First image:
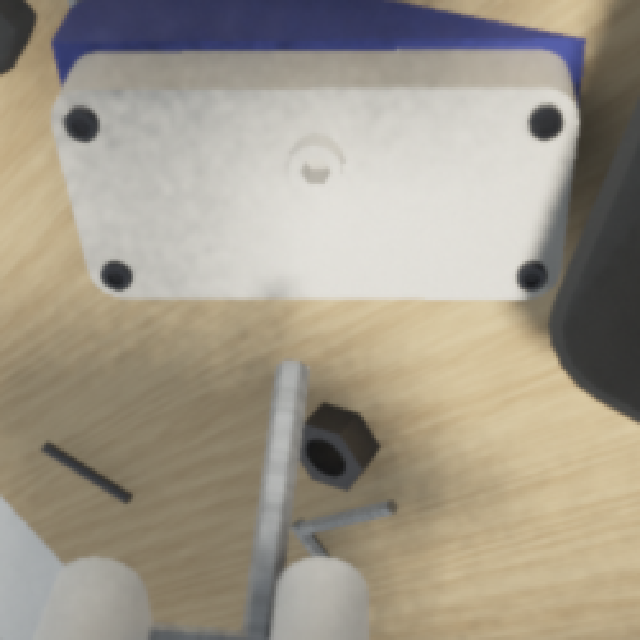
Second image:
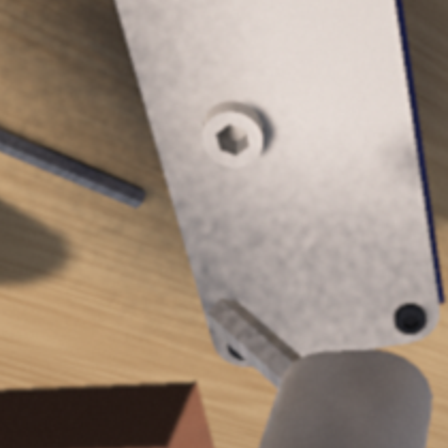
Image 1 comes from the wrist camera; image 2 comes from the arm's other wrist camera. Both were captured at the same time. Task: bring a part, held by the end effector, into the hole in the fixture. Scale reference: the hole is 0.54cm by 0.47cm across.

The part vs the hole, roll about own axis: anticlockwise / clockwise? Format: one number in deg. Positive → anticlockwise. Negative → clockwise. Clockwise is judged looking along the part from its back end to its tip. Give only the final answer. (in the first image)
-1
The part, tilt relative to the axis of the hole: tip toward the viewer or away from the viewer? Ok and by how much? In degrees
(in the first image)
Toward, 30°
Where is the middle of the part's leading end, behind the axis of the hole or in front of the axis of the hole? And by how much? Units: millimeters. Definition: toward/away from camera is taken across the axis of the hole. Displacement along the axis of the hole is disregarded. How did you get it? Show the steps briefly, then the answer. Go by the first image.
The first image: tip at (293, 365), hole at (315, 171)
The second image: tip at (222, 313), hole at (232, 140)
Let g be the gap along the axis, d the offset away from the first image's camera, and s the offset to the right in the first image
s ≈ 0.8 mm
In the first image it looks 25.3 mm out along the axis: 0.47 g + 0.88 d = 25.3
In the second image it looks -0.3 mm across the axis (right is positive): 1.0 d - 0.06 s = -0.3
Solving: g = 54.3 mm, d = -0.3 mm
Answer: In front, 0.3 mm
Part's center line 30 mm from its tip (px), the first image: (266, 577)
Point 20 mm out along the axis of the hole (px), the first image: (306, 234)
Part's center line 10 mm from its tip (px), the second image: (264, 350)
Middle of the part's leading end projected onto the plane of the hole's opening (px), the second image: (230, 135)
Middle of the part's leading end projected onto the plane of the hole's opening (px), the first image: (320, 171)
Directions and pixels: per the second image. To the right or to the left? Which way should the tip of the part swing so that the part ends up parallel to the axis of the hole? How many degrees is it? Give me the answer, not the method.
Right, 30°
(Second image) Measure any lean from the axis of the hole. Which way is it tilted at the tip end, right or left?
left
